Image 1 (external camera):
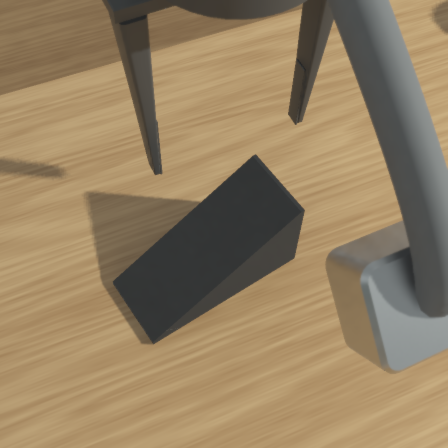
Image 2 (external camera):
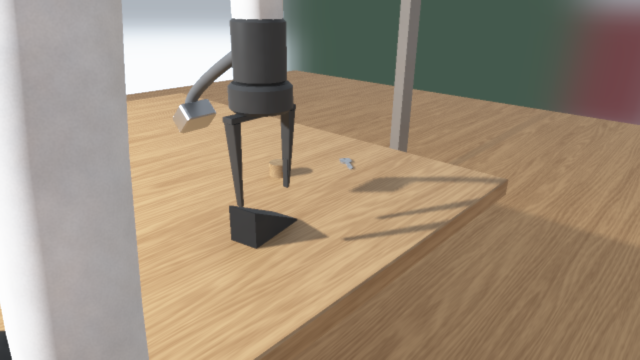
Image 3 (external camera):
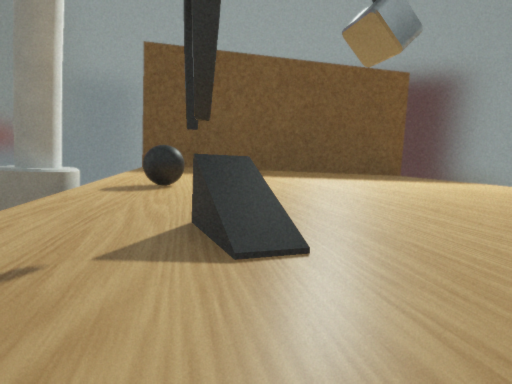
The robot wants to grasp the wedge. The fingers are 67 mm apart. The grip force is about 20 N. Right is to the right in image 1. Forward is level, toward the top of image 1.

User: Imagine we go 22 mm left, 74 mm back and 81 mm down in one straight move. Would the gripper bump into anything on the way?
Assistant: Yes.
